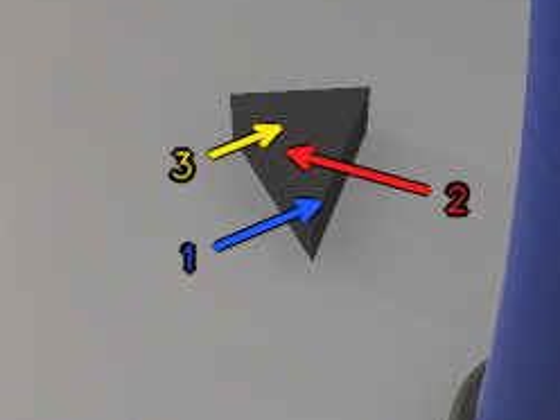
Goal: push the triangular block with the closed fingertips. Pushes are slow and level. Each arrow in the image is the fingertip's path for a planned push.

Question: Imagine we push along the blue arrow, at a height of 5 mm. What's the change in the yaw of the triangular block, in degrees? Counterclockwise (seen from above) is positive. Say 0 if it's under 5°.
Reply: 32
